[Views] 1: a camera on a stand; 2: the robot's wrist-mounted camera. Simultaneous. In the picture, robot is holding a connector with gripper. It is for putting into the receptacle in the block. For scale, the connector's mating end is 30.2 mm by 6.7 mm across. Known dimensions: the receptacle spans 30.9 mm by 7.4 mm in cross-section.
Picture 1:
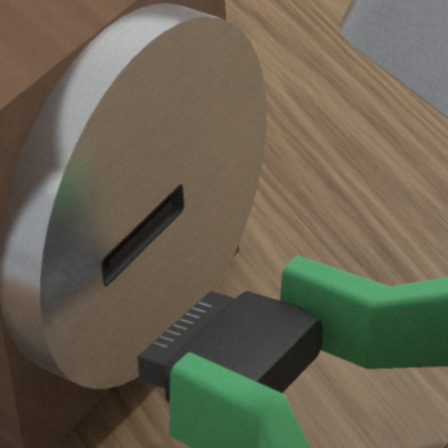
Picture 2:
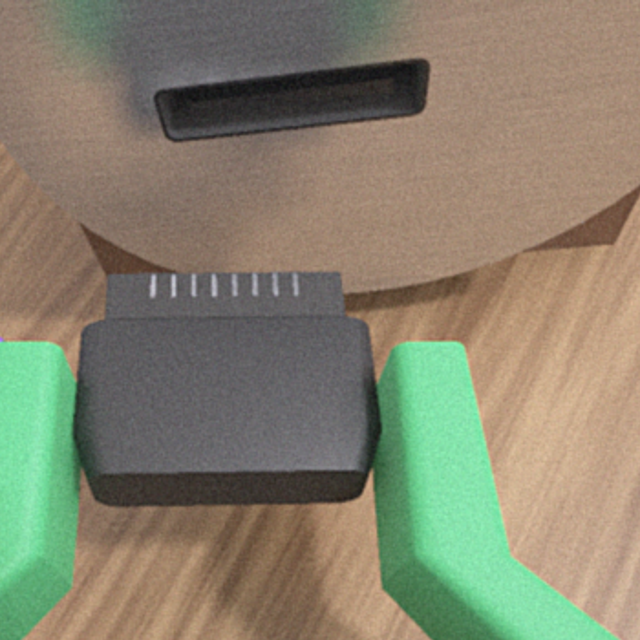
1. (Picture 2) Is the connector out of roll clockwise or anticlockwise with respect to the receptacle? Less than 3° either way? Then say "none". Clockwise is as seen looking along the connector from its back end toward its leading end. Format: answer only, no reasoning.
clockwise

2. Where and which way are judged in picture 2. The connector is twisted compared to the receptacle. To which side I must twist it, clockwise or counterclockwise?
Counterclockwise

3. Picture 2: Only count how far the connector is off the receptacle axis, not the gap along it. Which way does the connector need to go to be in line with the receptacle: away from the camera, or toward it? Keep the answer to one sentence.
It needs to go toward the camera.

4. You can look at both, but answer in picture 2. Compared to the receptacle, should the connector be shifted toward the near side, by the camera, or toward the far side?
Toward the near side, 16.7 mm.

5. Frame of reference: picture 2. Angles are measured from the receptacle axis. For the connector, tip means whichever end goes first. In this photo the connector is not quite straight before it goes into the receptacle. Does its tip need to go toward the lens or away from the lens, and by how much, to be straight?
Toward the lens, 5°

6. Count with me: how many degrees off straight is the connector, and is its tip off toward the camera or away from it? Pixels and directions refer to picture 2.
5 degrees, away from the camera.
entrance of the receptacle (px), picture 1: (144, 234)
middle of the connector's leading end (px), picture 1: (175, 334)
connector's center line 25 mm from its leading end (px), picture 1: (270, 364)
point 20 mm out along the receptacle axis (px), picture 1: (217, 263)
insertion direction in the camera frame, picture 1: [-0.84, -0.30, 0.45]
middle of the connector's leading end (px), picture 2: (224, 287)
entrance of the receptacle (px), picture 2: (290, 102)
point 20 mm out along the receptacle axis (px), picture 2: (296, 241)
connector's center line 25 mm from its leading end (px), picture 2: (227, 457)
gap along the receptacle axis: 14.6 mm
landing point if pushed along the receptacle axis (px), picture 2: (224, 198)
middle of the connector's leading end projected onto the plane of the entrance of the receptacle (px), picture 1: (123, 311)

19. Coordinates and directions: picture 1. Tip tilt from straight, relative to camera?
3° away from the camera.

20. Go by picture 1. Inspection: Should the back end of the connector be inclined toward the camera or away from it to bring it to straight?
The back end should be inclined 3° away from the camera.

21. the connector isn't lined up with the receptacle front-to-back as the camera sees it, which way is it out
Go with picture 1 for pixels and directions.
back, away from the camera

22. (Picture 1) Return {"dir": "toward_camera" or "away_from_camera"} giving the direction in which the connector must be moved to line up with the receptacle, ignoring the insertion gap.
{"dir": "toward_camera"}
